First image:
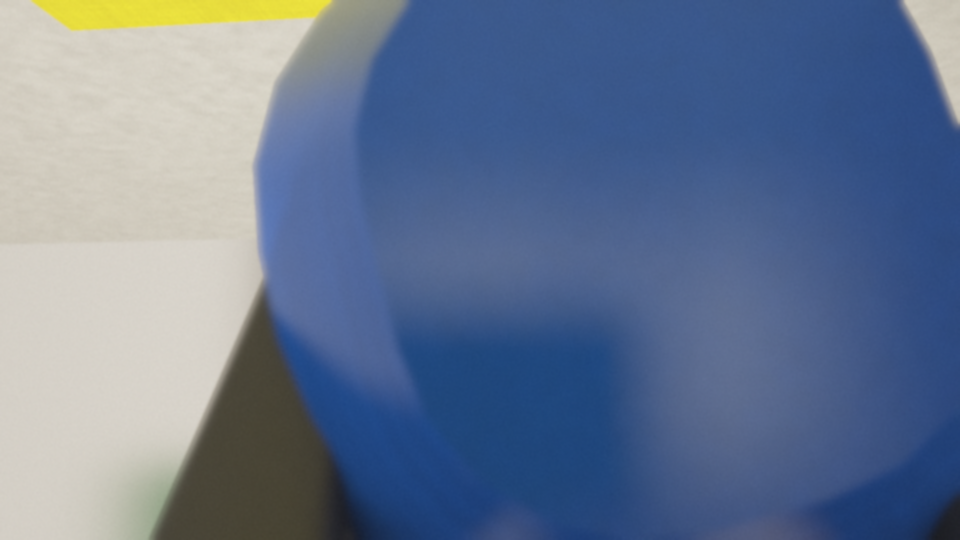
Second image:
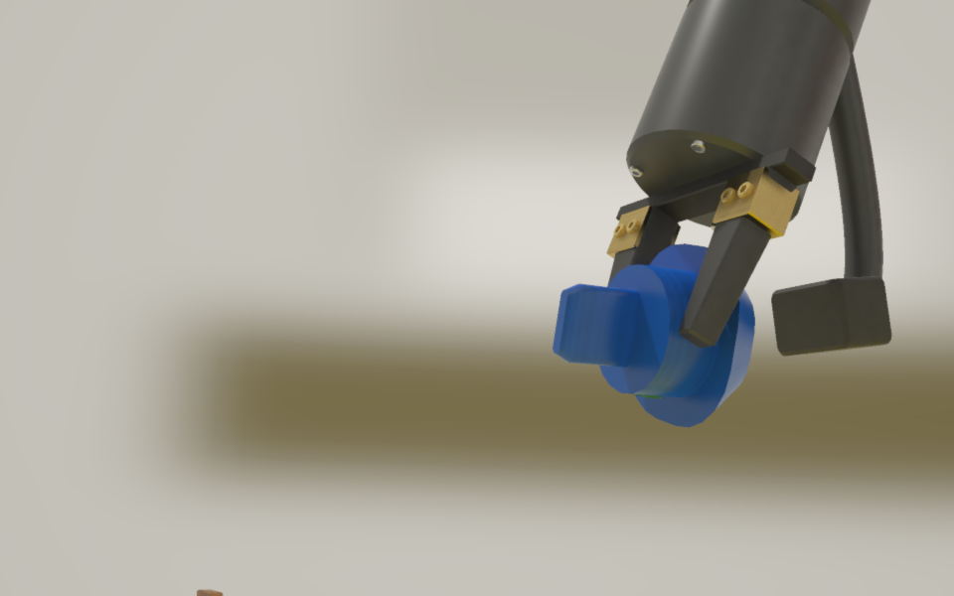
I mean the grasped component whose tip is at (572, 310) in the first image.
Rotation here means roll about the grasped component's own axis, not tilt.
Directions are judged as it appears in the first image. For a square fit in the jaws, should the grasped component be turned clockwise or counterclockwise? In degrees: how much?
clockwise, 15 degrees

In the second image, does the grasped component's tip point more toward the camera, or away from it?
toward

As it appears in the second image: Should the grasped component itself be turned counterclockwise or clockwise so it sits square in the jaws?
counterclockwise
